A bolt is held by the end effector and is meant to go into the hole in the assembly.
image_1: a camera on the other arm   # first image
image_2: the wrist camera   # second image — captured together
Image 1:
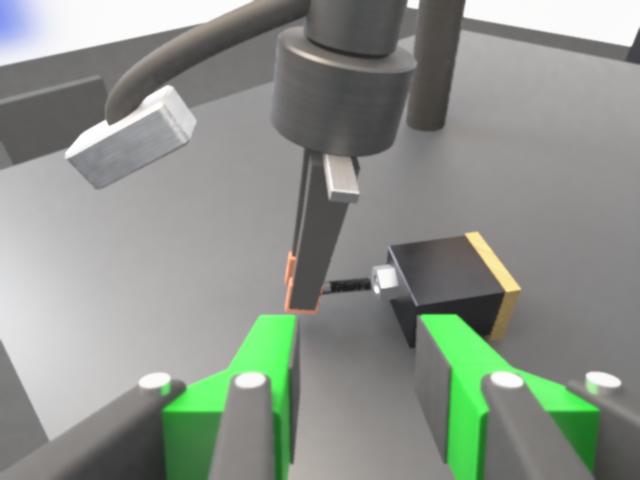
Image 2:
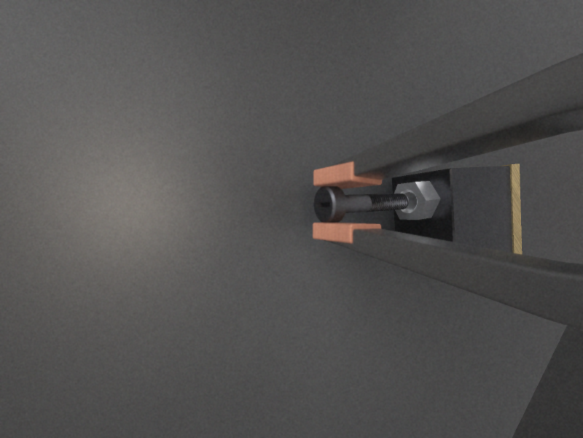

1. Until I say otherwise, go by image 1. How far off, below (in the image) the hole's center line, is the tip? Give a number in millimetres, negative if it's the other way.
-1
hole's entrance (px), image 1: (376, 283)
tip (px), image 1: (370, 283)
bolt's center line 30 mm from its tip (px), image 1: (329, 287)
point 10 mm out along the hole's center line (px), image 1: (362, 285)
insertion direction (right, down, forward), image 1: [0.98, -0.13, 0.13]
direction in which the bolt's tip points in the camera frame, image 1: [0.99, -0.07, 0.11]
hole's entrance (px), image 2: (407, 201)
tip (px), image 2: (402, 201)
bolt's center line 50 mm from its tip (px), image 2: (335, 204)
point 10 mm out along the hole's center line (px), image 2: (395, 202)
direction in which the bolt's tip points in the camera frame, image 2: [0.89, -0.06, 0.45]
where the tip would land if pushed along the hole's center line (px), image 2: (407, 200)
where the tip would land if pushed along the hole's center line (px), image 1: (376, 283)
